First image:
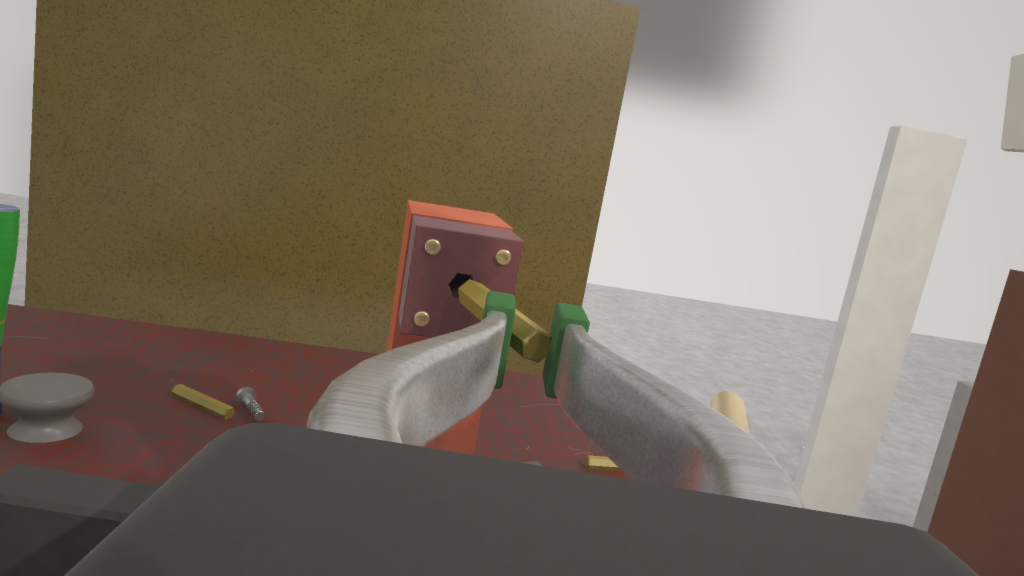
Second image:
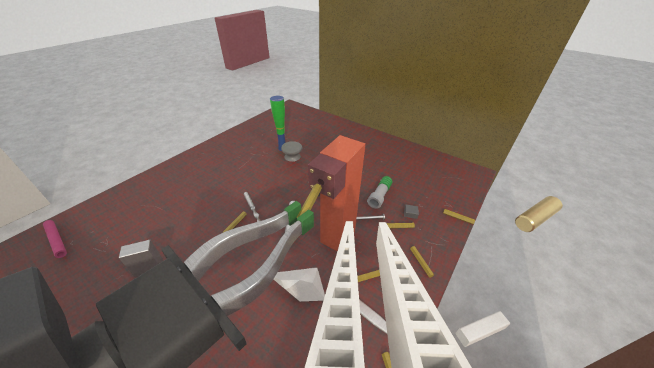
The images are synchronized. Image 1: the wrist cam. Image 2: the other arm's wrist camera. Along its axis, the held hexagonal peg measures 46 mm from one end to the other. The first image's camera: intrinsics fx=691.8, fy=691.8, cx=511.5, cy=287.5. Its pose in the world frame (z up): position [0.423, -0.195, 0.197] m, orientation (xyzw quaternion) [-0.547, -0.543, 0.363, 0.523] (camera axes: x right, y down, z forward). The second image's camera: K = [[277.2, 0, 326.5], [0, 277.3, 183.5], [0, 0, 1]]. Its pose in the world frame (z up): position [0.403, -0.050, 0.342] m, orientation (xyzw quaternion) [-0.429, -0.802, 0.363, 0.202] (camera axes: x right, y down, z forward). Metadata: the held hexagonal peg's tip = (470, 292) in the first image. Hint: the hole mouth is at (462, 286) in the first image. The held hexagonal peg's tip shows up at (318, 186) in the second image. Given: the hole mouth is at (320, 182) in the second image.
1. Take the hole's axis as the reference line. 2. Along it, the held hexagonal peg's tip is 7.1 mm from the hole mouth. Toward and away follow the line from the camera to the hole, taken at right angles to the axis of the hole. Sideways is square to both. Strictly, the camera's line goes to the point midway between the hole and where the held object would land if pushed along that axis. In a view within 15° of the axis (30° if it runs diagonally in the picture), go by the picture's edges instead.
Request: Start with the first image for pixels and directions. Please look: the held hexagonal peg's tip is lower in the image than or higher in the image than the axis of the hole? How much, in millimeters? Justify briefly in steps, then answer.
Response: Tip at (470, 292), hole at (462, 286)
Gap along the axis ≈ 7.1 mm
Pushed straight in, it lands at (467, 287)
Its miss has a component of 0.6 px down in the image
Scale that way ≈ 3.31 px/mm
Offset = 0.6 / 3.31 = 0.2 mm
=> 0.2 mm lower

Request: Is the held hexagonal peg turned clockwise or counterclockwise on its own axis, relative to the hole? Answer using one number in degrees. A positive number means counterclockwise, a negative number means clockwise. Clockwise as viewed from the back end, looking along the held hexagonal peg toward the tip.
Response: -15

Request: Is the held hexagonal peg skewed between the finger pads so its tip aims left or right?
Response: Left

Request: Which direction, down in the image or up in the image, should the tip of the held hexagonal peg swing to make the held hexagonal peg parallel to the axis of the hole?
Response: Down

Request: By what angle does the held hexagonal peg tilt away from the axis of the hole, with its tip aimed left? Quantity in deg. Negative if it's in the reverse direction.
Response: 13

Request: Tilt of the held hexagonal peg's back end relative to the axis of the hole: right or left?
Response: Right

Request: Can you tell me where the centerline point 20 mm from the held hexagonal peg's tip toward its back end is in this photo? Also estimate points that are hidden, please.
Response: (495, 313)

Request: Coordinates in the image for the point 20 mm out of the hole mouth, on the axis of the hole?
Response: (470, 302)

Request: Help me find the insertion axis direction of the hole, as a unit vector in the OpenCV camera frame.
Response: [-0.17, -0.22, 0.96]

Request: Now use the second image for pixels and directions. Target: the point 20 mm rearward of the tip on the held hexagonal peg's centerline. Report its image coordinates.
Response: (311, 199)

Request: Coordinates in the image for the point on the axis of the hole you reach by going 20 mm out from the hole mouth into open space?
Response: (309, 193)

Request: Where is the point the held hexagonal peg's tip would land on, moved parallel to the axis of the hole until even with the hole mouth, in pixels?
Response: (322, 182)

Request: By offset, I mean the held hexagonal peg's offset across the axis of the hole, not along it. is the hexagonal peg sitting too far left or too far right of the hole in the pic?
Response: too far right

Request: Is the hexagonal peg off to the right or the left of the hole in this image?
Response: The right
